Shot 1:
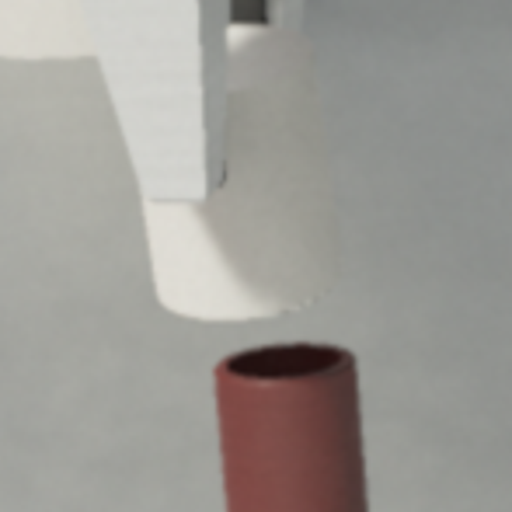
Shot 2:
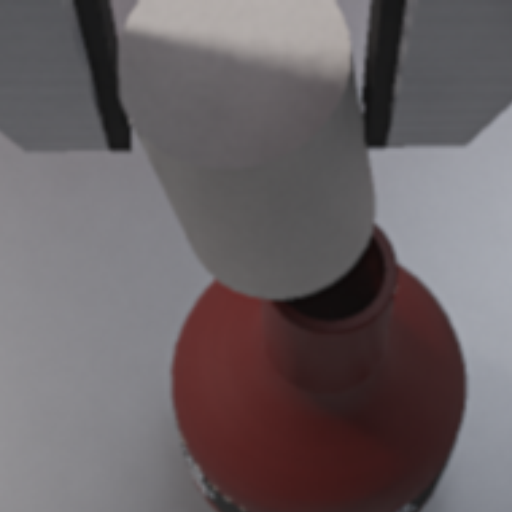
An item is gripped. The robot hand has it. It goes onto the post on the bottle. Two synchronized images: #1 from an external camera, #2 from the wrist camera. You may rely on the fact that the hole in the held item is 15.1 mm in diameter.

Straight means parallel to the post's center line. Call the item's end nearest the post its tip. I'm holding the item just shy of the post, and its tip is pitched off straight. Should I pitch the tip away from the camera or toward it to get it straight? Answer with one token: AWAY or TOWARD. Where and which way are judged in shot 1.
TOWARD

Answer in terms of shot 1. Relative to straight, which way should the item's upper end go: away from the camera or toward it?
Its upper end should go away from the camera.

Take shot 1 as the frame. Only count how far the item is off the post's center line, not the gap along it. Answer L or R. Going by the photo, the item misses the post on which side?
L

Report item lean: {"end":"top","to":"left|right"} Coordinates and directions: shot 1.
{"end":"top","to":"left"}

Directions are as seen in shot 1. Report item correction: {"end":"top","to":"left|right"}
{"end":"top","to":"right"}

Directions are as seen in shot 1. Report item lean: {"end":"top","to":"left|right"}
{"end":"top","to":"left"}

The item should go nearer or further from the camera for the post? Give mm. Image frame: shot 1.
Further, 4.3 mm.

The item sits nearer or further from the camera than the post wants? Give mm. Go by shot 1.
Nearer, 4.3 mm.

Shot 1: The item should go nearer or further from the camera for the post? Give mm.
Further, 4.3 mm.
